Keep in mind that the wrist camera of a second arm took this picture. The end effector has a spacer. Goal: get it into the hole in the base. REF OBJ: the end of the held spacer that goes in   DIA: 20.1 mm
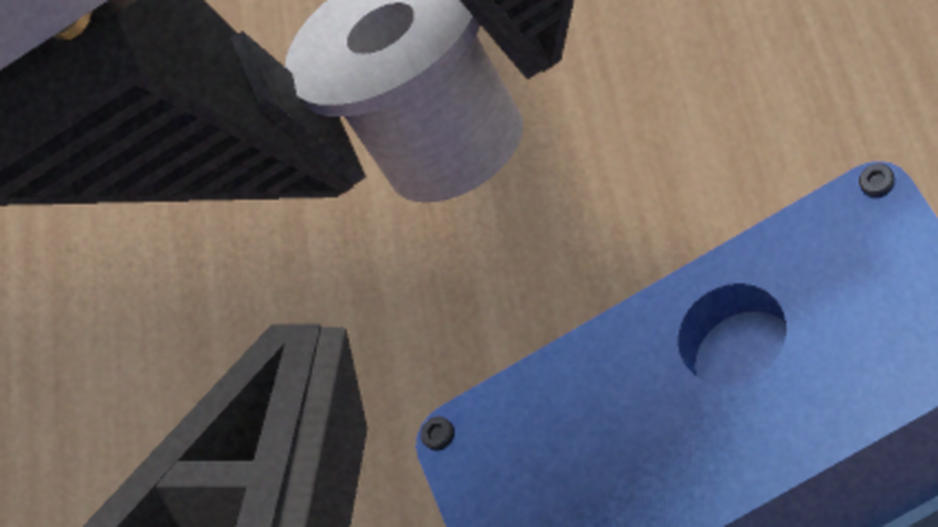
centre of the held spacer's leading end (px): (455, 147)
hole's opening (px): (731, 333)
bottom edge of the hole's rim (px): (732, 384)
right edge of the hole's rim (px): (786, 326)
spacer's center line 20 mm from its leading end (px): (384, 34)
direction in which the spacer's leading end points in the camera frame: [0.35, 0.58, 0.73]
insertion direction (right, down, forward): [0.29, 0.38, 0.88]
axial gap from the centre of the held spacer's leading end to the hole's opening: 81.8 mm
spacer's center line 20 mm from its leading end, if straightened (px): (388, 62)
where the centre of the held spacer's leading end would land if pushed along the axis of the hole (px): (641, 386)

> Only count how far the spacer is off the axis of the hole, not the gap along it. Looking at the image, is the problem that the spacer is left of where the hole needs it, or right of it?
It's left of it.

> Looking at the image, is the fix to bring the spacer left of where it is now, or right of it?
The fix is to bring it right.

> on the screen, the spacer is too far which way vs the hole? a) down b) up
a

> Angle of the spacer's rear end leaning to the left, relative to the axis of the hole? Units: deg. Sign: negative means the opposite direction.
4

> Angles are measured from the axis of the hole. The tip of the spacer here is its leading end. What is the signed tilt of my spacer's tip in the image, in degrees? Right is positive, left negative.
4°

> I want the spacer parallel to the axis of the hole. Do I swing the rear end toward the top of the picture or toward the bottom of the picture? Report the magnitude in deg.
down, 14 deg

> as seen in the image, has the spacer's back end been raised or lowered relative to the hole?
it's been raised.
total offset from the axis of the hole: 18.9 mm
